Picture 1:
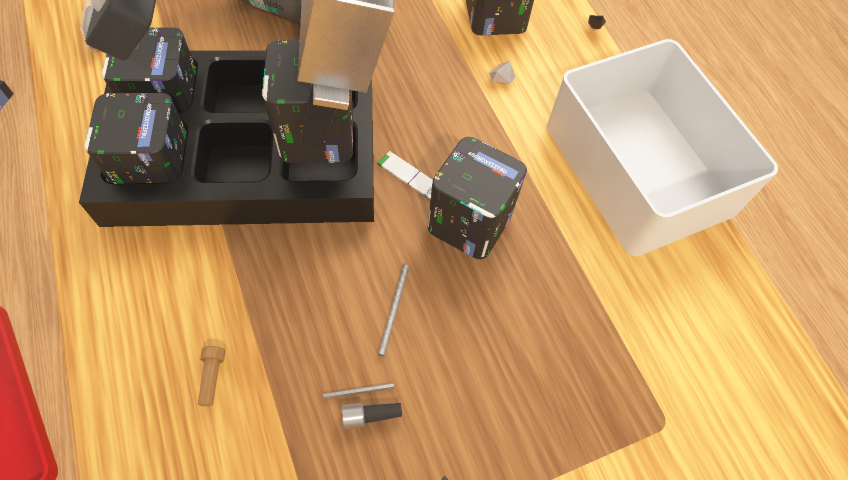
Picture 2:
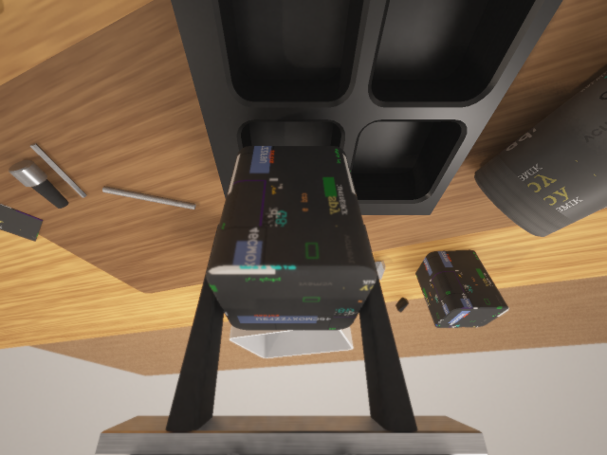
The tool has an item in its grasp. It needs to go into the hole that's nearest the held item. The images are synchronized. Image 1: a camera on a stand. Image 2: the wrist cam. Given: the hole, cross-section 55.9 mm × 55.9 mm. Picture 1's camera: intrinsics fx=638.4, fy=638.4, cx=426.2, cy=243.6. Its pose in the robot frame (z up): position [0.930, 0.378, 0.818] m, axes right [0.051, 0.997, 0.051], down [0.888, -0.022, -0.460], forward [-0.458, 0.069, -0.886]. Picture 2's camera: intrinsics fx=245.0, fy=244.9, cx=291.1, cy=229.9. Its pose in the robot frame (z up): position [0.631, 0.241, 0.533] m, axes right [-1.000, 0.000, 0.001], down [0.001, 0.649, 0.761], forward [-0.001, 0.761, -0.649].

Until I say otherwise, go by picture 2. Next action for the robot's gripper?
It's lined up and straight, so guide it straight in.
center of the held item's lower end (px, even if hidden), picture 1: (316, 133)
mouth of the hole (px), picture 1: (319, 149)
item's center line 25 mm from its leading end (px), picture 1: (313, 111)
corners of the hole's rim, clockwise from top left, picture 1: (284, 120), (355, 120), (355, 178), (281, 179)
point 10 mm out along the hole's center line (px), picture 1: (318, 141)
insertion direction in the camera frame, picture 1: [-0.05, 0.46, 0.89]
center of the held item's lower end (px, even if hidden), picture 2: (291, 189)
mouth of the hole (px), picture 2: (291, 168)
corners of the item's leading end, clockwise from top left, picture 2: (236, 146), (346, 146), (332, 221), (250, 221)
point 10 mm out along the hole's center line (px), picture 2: (291, 178)
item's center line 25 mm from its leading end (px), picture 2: (291, 222)
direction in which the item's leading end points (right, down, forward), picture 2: [0.00, -0.76, 0.65]
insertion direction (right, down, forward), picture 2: [0.00, -0.76, 0.65]
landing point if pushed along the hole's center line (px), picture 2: (291, 168)
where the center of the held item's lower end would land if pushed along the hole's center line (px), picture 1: (319, 148)

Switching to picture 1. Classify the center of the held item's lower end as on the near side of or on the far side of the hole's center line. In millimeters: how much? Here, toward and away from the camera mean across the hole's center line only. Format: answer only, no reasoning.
0 mm

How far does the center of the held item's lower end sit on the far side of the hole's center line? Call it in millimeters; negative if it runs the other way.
0

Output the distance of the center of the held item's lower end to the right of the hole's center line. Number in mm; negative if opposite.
0
